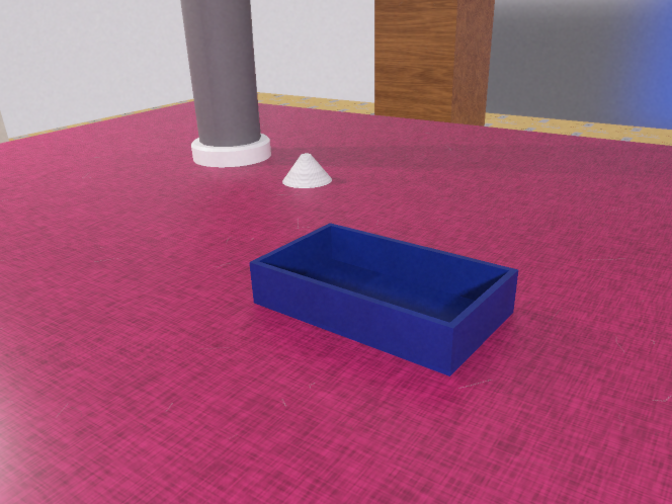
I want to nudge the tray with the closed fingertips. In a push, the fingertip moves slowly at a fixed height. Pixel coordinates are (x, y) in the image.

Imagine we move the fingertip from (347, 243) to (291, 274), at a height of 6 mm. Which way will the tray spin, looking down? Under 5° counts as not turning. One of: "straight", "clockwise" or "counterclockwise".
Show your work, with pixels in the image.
In the image, it goes mostly left.
The center of mass is at (380, 294). Projected to the push's height, it's at (380, 299).
The push's line passes above the center of mass.
Pushing left, above the center of mass, turns it counterclockwise.
Answer: counterclockwise
